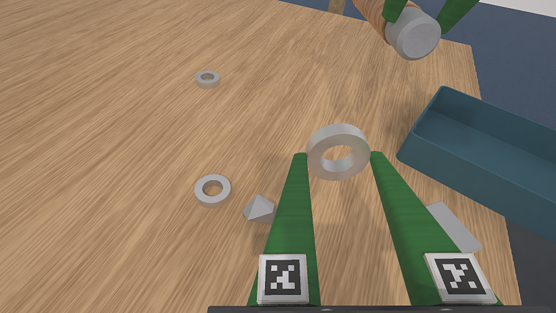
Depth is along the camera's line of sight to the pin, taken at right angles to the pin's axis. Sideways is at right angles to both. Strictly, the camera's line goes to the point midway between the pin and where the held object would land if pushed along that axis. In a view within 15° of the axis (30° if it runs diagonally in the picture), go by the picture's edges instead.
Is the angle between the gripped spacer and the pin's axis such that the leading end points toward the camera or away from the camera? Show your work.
If it were straight, the gripped spacer would be seen about 40° from end-on
It's seen about 42° from end-on
Its rear end leans 42 - 40 = 2° away from the camera, so its leading end points toward the camera
Answer: toward
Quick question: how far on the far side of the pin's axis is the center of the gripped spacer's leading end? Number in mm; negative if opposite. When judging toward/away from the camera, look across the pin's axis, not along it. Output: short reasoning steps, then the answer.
Leading end at (335, 147), pin at (420, 41)
Gap along the axis ≈ 2.8 mm
Pushed straight on, it lands at (334, 144)
Its miss has a component of 51.8 px away from the camera
Scale that way ≈ 1.67 px/mm
Offset = 51.8 / 1.67 = 31.0 mm
Answer: +31.0
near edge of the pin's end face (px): (415, 26)
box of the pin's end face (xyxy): [402, 23, 438, 57]
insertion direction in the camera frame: [0.01, -0.65, 0.76]
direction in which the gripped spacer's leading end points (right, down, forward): [-0.03, -0.67, 0.75]
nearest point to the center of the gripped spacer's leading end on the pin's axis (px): (422, 43)
